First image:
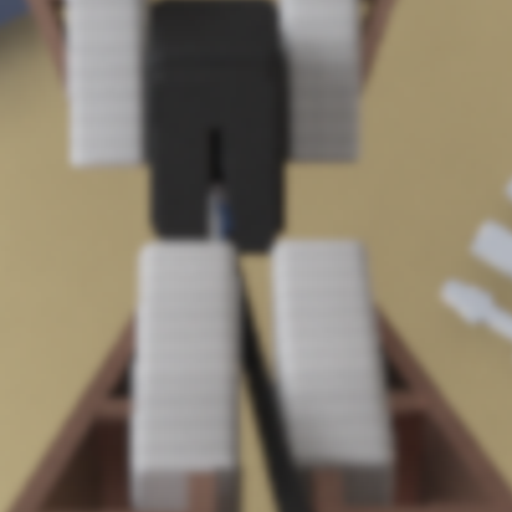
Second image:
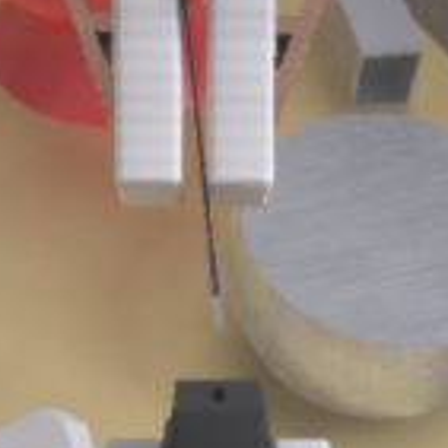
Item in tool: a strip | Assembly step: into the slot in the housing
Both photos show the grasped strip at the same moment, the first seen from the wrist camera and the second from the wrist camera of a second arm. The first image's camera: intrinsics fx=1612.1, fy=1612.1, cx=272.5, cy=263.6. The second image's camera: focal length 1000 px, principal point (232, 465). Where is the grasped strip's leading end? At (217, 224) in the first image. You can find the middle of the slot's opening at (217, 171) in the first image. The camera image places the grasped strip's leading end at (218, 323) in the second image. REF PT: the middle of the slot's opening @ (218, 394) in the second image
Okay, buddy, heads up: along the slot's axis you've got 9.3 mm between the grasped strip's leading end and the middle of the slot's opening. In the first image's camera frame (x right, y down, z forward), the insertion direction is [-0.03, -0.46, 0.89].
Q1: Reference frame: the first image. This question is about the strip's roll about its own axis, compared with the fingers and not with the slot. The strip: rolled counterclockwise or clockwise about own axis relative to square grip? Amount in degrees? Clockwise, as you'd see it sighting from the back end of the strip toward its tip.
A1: 0°
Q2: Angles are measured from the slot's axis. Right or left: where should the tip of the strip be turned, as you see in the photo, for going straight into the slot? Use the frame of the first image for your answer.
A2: right
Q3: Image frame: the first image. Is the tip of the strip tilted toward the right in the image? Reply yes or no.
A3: no
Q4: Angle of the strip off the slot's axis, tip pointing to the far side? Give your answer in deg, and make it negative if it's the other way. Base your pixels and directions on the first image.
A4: -1
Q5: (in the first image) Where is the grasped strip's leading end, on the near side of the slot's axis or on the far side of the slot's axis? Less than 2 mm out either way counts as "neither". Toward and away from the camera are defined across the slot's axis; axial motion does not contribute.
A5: neither
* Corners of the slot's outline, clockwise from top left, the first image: (209, 129), (223, 129), (224, 211), (211, 211)
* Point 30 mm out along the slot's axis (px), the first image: (218, 313)
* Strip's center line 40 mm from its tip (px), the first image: (277, 458)
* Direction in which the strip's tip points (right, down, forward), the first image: [-0.15, -0.47, 0.87]
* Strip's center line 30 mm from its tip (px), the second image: (193, 86)
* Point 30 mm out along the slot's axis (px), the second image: (219, 161)
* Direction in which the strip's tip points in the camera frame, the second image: [0.10, 0.96, 0.27]
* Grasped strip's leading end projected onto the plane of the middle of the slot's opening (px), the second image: (218, 391)
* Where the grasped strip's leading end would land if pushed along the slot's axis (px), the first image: (216, 185)
